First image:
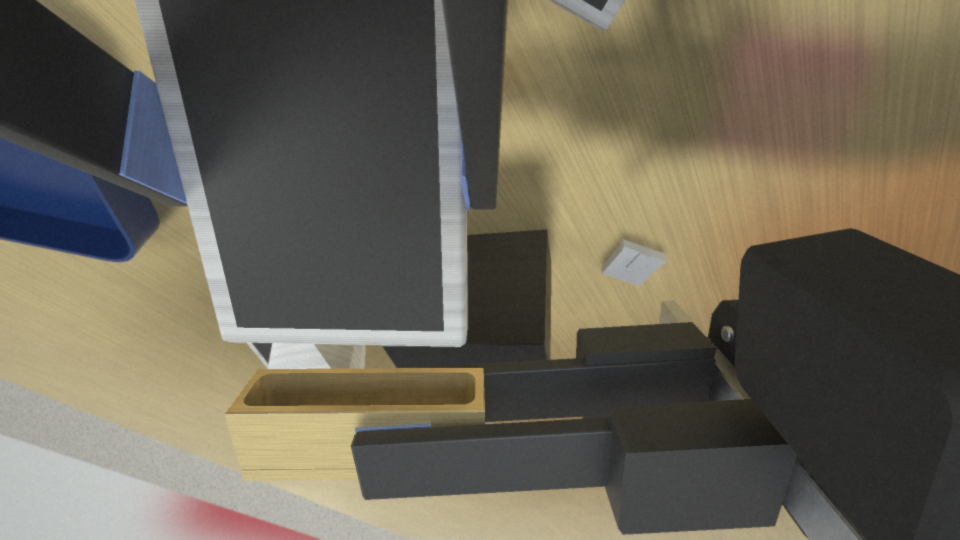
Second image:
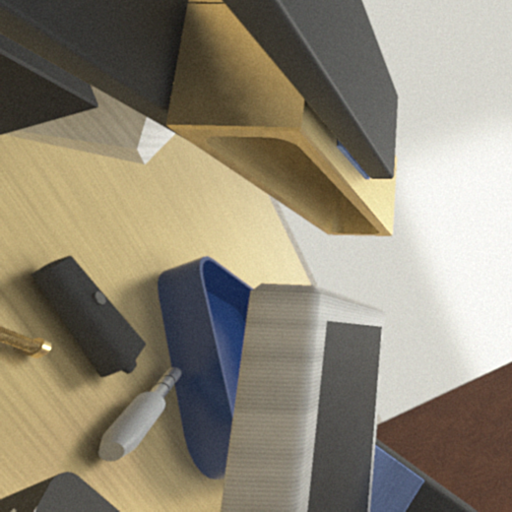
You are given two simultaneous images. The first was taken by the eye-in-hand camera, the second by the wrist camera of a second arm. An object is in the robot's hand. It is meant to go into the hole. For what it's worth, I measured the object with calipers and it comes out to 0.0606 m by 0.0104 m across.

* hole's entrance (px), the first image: (363,388)
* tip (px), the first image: (348,336)
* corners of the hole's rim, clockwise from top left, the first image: (261,373), (475,372), (475,404), (238,406)
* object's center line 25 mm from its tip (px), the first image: (337,244)
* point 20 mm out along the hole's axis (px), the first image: (356,328)
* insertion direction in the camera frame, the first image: [0.00, 0.92, 0.40]
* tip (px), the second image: (339,299)
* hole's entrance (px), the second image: (318,201)
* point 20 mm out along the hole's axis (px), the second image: (309,290)
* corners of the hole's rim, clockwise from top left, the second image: (194,135), (290,137), (381,234), (333,233)
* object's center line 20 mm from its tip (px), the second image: (329,397)
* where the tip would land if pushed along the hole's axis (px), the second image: (347,202)
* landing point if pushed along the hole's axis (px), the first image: (357,403)

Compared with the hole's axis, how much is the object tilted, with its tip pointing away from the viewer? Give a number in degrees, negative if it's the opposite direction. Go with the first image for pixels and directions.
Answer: -1

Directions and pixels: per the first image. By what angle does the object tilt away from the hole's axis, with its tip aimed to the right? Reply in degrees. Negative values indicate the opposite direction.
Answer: 0

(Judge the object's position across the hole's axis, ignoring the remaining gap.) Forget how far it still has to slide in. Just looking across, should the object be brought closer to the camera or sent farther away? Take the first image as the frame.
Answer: farther away

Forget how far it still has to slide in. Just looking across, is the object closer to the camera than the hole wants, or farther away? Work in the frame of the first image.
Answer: closer

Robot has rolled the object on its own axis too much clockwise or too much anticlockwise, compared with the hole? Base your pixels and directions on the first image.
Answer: clockwise

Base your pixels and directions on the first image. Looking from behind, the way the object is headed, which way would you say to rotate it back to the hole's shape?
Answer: Counterclockwise.

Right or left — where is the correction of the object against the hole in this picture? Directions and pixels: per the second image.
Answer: Left

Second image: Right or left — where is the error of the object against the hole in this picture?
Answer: Right
